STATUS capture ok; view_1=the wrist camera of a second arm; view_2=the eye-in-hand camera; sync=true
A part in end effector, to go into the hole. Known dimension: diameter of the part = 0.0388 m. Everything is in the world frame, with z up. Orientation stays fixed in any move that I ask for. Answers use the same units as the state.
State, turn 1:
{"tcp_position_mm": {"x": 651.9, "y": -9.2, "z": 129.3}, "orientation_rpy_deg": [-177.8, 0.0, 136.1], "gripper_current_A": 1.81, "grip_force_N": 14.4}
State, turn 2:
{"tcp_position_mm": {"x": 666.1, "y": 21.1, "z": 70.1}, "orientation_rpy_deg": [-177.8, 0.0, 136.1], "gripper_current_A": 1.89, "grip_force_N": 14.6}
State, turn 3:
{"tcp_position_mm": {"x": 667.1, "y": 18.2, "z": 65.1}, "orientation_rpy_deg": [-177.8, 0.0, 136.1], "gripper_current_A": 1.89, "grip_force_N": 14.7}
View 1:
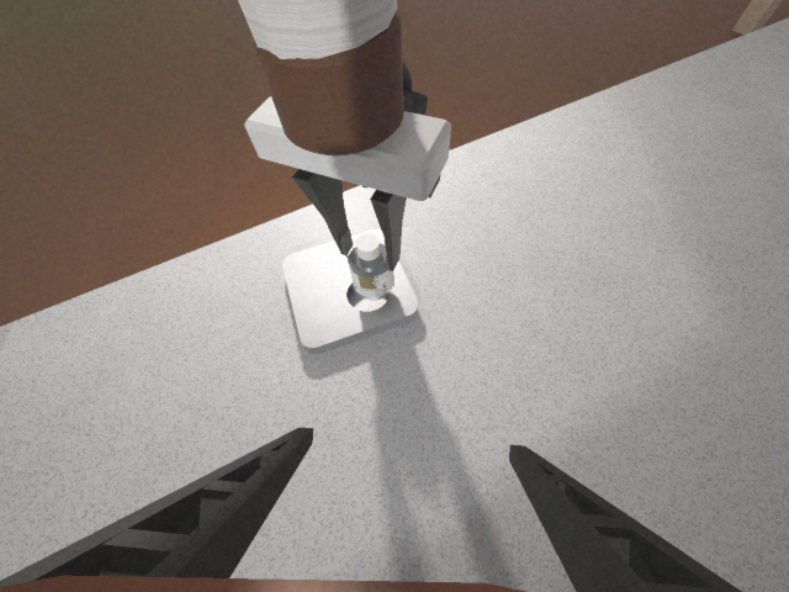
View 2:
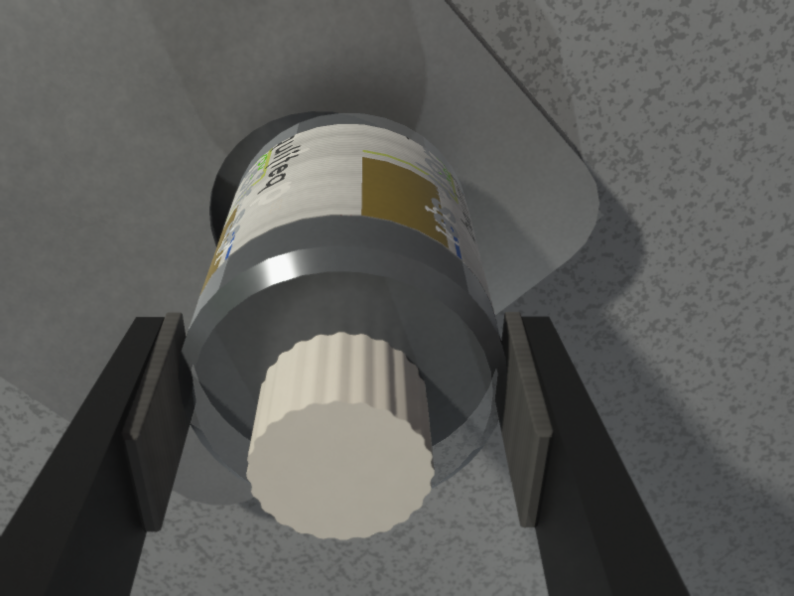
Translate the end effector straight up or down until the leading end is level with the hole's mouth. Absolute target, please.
{"x": 667.1, "y": 18.2, "z": 54.2}
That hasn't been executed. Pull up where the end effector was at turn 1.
{"x": 651.9, "y": -9.2, "z": 129.3}
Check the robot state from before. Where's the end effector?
{"x": 667.1, "y": 18.2, "z": 65.1}
